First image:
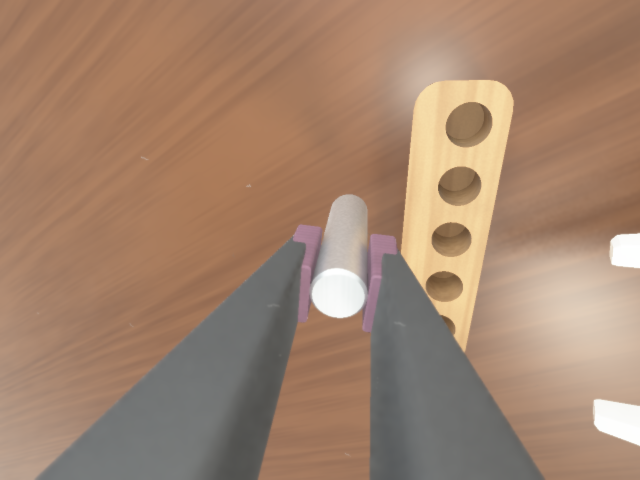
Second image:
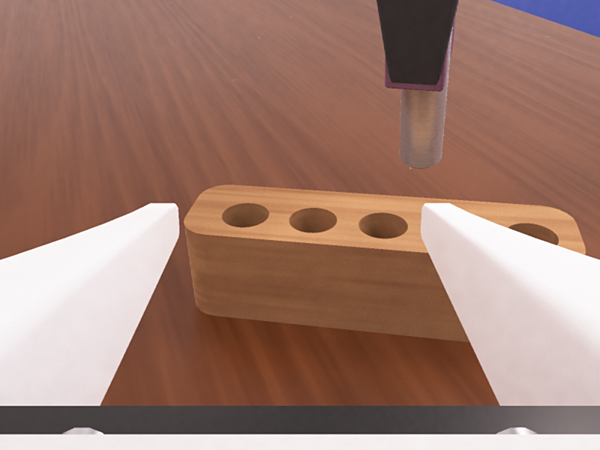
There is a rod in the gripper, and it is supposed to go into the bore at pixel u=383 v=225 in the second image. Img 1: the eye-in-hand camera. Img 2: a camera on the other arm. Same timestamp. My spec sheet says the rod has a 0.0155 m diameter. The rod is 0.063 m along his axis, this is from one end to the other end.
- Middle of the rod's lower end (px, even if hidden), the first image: (349, 211)
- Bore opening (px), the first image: (451, 239)
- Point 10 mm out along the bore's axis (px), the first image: (452, 250)
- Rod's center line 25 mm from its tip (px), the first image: (345, 236)
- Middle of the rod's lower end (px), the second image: (420, 157)
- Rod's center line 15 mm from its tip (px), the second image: (422, 122)
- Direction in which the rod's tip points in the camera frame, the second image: [0.08, 0.76, 0.65]
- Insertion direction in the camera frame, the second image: [0.02, 0.85, 0.53]
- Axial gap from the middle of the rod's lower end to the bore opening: 4.1 mm
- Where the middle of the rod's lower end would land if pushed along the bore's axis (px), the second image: (419, 167)
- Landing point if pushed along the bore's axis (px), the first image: (351, 208)

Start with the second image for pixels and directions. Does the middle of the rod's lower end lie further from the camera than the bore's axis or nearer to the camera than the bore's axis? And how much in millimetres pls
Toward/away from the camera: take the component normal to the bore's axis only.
Further, 42.4 mm

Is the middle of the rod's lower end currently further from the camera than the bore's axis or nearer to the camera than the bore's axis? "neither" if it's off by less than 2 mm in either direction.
Further

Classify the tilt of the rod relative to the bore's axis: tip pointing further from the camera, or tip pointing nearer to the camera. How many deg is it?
Further, 9°

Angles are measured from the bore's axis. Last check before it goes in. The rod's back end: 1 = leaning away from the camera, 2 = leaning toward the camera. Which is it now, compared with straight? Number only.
2

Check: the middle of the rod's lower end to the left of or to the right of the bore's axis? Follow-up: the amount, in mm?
Right, 10.8 mm
